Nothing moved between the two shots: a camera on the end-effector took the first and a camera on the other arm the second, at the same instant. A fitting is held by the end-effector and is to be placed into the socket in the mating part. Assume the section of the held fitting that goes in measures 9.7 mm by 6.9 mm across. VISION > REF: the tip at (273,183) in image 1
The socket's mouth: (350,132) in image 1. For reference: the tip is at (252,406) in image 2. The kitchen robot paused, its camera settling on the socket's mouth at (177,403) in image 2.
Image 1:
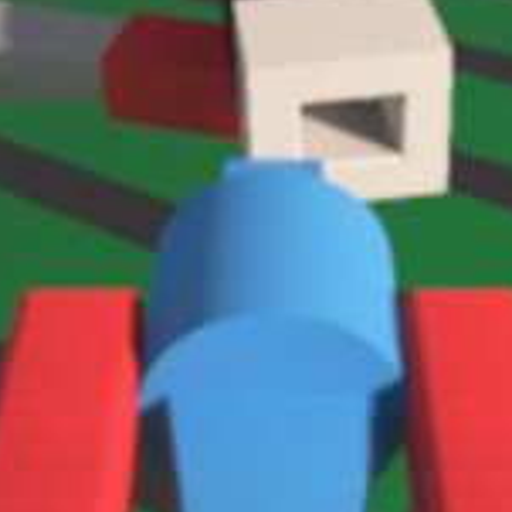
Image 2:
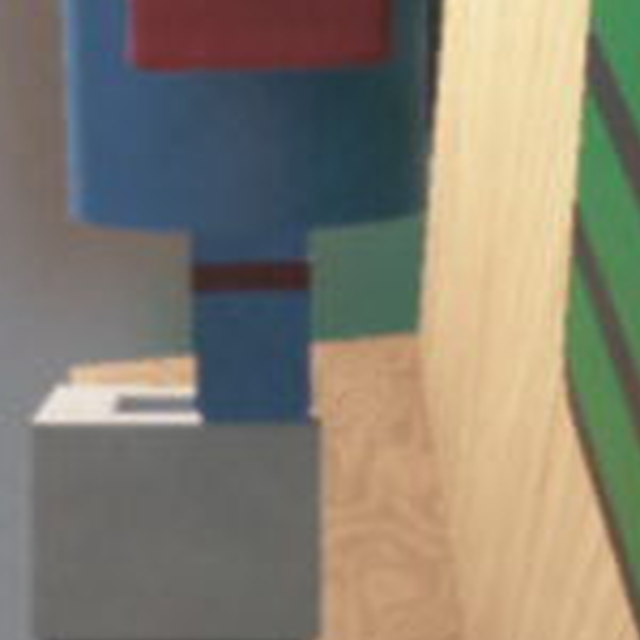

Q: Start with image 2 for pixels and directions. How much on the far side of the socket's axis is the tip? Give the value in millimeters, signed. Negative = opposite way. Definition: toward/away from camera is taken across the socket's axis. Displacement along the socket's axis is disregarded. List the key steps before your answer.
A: Image 2: tip at (252,406), socket at (177,403)
Image 1: tip at (273,183), socket at (350,132)
Let g be the gap along the axis, d the offset away from image 2's camera, and s the offset to the right in image 2
s ≈ 4.8 mm
In image 2 it looks -0.1 mm out along the axis: 0.99 g + 0.12 d = -0.1
In image 1 it looks -8.9 mm across the axis (right is positive): 0.97 d - 0.26 s = -8.9
Solving: g = 0.9 mm, d = -7.9 mm
Answer: -7.9
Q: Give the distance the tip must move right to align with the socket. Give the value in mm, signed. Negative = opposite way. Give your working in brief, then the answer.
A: Tip at (252,406), socket at (177,403)
Gap along the axis ≈ 0.8 mm
Pushed straight in, it lands at (252,418)
Its miss has a component of 75.2 px right
Scale that way ≈ 15.64 px/mm
Offset = 75.2 / 15.64 = 4.8 mm
Answer: -4.8
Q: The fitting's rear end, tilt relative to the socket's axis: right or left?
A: Left
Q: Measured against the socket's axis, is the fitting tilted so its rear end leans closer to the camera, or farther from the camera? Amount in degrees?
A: 7° closer
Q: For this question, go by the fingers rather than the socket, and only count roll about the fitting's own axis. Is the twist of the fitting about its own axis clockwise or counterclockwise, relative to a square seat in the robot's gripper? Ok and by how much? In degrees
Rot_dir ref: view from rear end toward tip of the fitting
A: 0°
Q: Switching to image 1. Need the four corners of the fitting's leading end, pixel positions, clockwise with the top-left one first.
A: (231,158), (316,158), (315,207), (232,207)
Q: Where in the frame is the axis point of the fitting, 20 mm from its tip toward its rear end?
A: (273,327)
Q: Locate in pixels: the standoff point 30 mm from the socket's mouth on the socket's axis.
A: (419,362)
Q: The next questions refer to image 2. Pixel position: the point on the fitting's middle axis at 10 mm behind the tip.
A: (249,244)
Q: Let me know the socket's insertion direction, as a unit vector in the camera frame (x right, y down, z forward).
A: [0.00, 1.00, 0.02]
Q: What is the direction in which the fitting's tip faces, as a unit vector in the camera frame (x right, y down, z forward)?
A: [0.03, 0.99, 0.15]
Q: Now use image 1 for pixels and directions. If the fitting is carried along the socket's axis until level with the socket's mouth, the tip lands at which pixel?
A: (272,178)
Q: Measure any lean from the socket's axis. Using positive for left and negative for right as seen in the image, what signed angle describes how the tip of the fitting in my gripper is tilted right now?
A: -7°
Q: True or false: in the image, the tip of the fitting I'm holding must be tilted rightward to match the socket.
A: False
